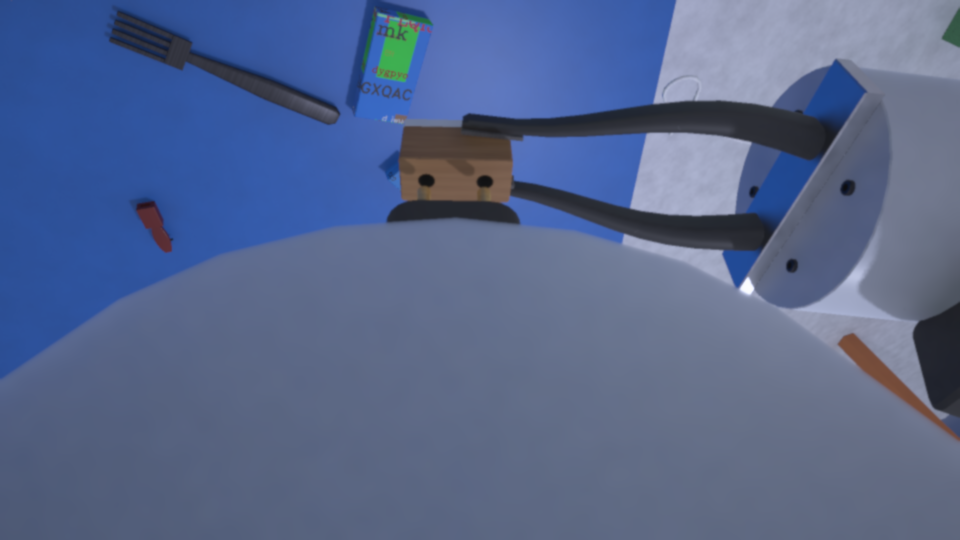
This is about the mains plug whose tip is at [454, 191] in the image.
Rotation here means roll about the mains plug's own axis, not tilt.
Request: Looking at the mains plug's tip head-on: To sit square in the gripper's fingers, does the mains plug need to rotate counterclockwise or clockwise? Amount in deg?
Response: 0.0°

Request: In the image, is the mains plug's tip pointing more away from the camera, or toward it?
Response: away

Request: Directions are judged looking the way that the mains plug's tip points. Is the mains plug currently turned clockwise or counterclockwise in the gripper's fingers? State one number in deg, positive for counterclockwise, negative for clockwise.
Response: 0.0
